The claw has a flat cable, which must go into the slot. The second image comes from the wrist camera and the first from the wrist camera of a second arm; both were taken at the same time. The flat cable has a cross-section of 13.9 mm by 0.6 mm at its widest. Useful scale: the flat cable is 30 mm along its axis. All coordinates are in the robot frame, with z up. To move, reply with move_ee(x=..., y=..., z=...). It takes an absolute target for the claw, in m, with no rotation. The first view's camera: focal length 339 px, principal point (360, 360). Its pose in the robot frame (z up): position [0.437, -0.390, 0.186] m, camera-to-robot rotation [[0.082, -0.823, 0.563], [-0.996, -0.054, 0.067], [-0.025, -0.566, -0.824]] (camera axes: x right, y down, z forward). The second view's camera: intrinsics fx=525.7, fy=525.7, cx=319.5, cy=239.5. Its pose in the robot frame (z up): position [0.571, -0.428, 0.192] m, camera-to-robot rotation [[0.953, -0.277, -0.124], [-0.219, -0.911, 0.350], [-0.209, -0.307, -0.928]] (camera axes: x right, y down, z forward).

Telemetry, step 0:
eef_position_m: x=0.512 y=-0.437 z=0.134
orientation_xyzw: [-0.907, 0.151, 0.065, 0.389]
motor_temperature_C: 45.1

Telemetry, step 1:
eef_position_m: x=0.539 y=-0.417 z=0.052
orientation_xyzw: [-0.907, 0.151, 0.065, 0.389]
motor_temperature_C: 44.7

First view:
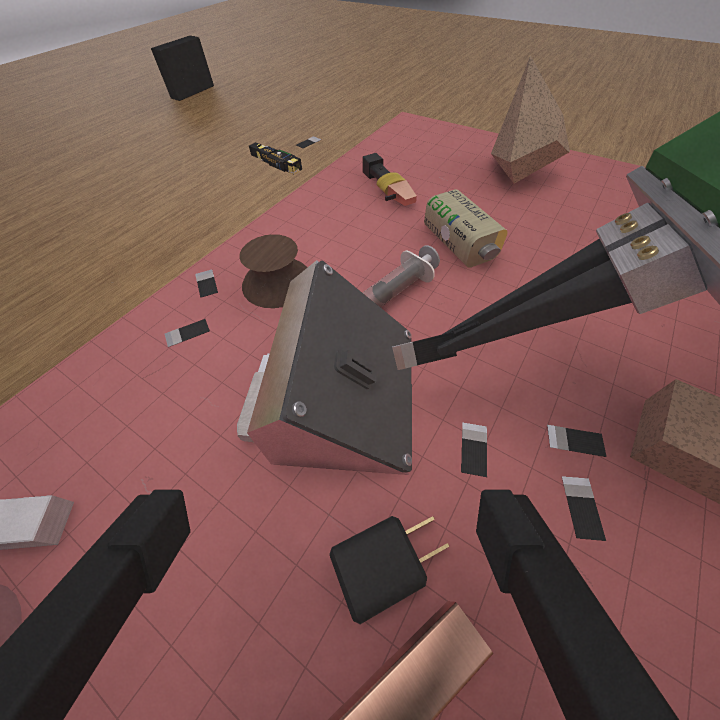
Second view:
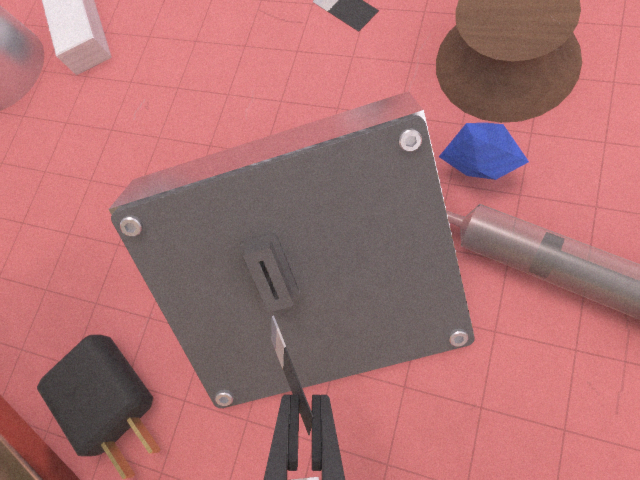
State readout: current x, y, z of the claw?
x=0.539 y=-0.417 z=0.052
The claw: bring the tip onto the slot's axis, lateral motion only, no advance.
move_ee(x=0.539, y=-0.413, z=0.056)
